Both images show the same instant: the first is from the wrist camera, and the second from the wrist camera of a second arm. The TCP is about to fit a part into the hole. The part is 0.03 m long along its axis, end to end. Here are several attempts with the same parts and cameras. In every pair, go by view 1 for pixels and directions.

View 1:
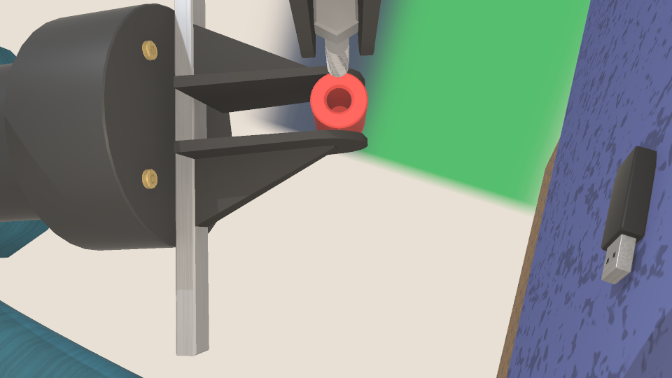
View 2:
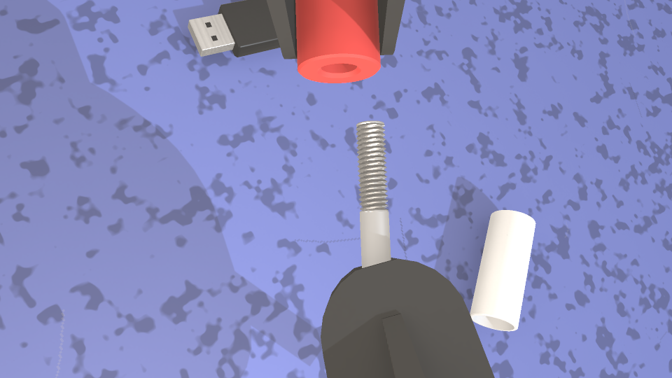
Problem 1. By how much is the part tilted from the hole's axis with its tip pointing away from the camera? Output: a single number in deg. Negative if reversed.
0

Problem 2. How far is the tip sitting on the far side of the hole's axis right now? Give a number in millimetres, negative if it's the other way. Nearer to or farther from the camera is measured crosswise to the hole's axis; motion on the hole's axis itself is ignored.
+4.9
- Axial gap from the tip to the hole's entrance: 9.4 mm

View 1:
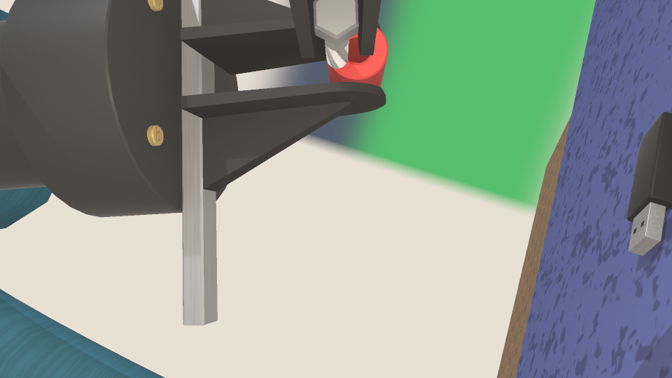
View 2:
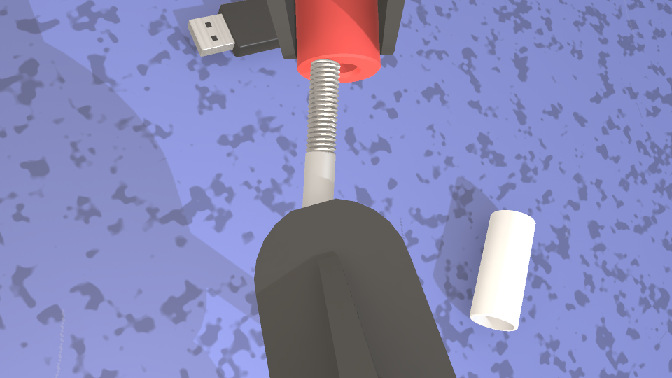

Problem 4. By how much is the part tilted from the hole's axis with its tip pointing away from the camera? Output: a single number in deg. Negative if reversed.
+5

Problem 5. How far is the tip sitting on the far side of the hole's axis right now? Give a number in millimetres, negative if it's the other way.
-2.4
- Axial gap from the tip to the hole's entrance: 0.3 mm

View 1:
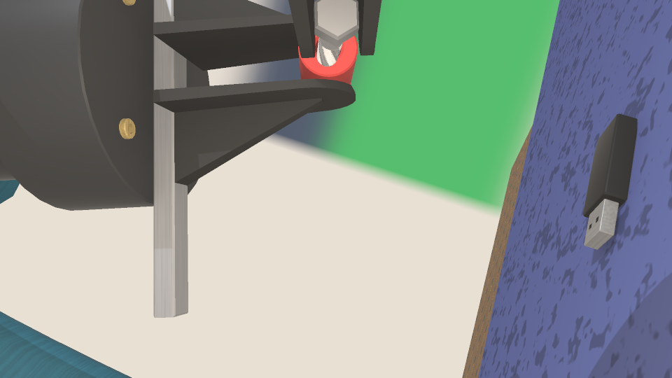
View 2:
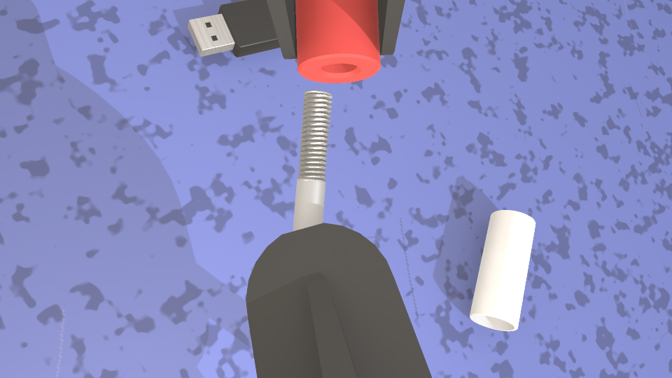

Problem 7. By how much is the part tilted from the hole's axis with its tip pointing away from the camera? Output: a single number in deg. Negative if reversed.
+6

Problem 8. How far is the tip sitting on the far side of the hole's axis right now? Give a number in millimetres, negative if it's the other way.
-3.7
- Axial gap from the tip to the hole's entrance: 4.0 mm
